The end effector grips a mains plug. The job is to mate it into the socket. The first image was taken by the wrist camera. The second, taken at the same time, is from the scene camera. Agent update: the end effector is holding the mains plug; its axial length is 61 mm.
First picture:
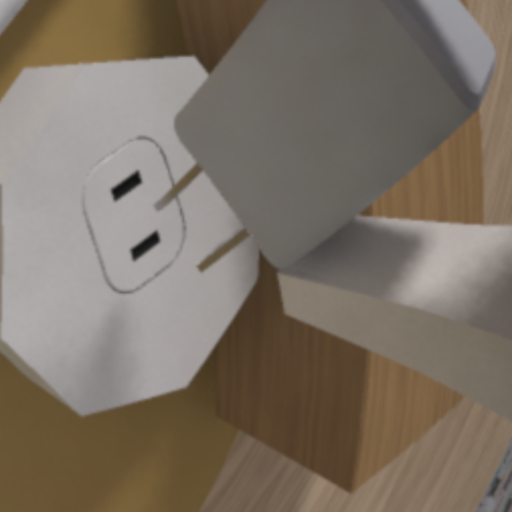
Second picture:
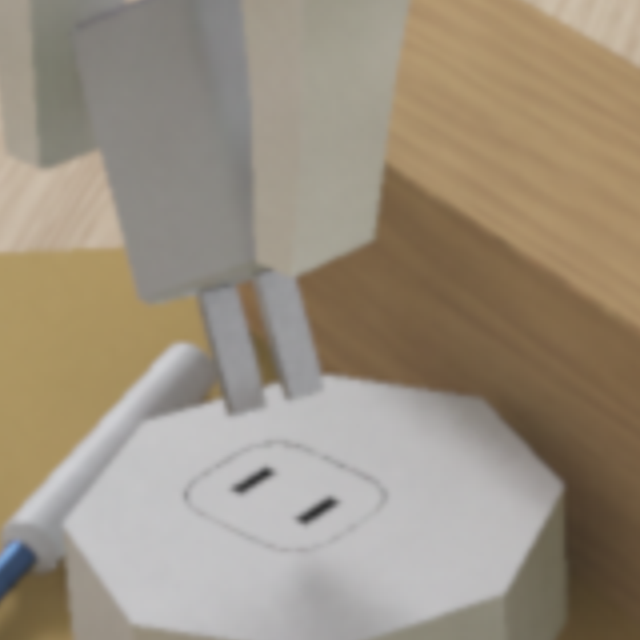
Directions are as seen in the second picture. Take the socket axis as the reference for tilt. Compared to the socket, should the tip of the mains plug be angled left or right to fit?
Left.

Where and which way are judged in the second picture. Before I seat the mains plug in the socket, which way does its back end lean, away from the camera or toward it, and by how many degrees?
Away from the camera, by 33 degrees.
